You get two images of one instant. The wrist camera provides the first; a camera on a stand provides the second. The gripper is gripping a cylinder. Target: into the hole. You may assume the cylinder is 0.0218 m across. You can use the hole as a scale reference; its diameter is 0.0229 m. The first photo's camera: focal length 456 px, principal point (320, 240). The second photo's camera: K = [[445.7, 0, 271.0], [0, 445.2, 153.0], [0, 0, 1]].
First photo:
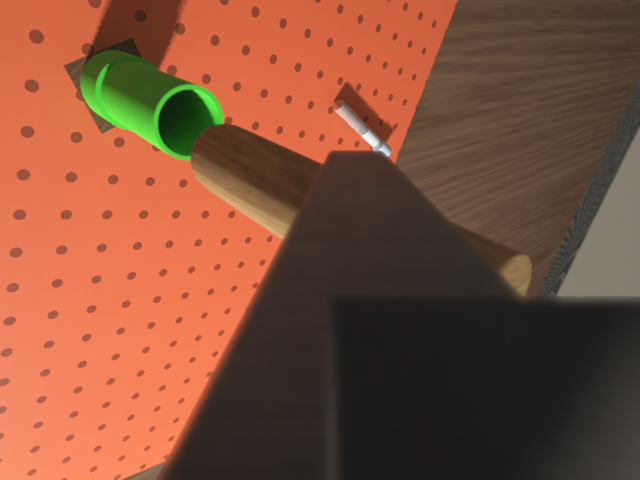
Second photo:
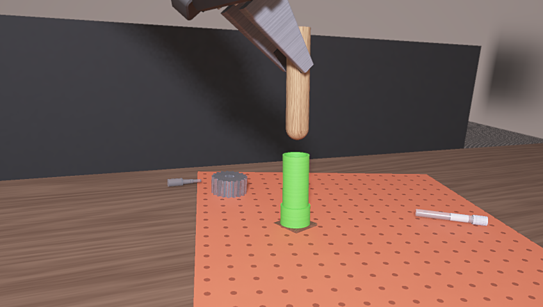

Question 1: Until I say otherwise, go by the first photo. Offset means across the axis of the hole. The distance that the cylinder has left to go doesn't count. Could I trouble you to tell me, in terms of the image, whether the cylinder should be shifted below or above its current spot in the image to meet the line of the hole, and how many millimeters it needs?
Above, 5 mm
